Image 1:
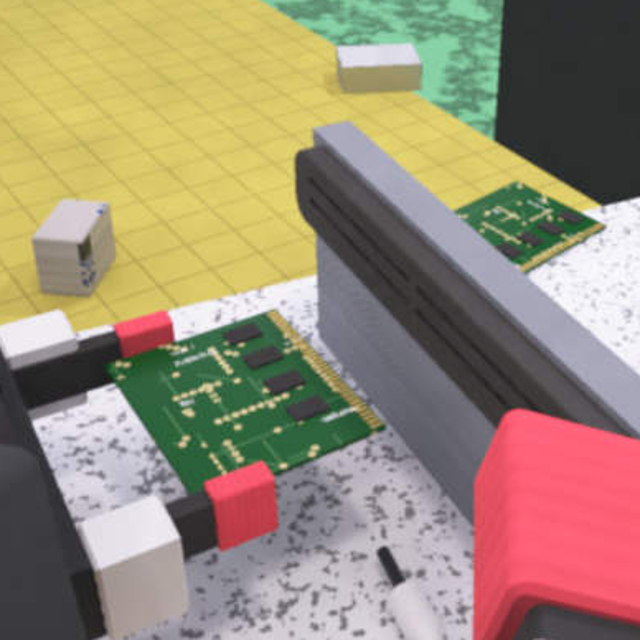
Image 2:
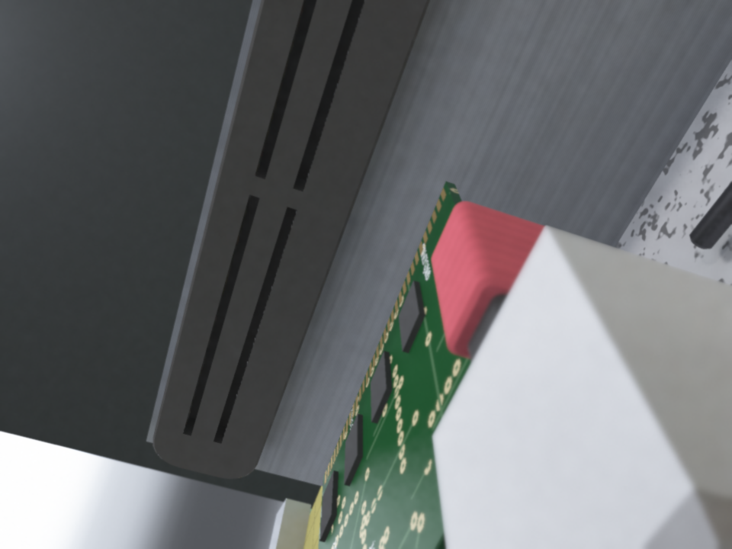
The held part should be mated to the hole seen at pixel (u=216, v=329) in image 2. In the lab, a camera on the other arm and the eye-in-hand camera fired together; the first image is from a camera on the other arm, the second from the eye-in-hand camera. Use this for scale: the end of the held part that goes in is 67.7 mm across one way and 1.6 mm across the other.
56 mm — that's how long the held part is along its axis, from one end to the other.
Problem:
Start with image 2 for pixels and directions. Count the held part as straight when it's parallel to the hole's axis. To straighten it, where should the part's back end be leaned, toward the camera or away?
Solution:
It should be leaned away from the camera.
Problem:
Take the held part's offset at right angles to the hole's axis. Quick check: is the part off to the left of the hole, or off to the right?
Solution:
It's off to the right.
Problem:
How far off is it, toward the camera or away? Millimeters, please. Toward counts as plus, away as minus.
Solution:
+18.5 mm
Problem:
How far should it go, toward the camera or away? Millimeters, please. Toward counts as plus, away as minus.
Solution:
-18.5 mm
